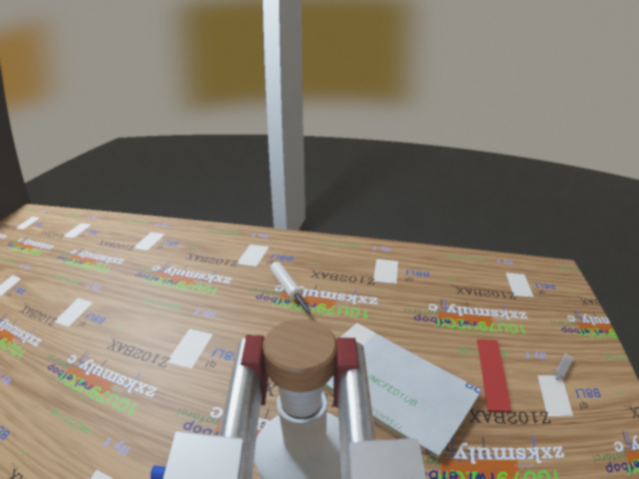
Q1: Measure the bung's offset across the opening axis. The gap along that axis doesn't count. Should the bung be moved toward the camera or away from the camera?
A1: away from the camera
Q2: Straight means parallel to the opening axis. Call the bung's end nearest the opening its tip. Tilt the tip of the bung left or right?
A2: Right
